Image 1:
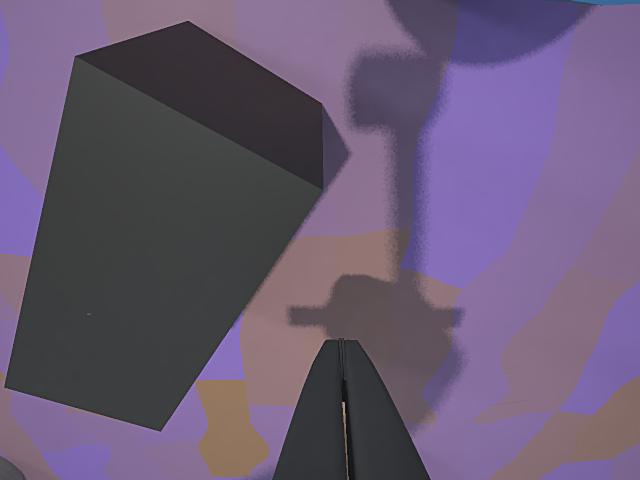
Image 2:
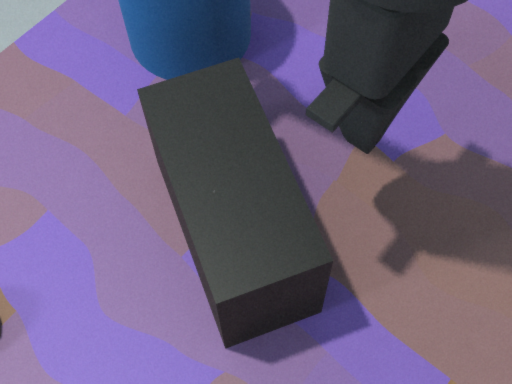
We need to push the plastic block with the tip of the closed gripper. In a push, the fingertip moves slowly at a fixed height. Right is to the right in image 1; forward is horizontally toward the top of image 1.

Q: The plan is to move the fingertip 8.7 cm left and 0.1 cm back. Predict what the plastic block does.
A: It slides, and turns clockwise by about 30° (seen from above).
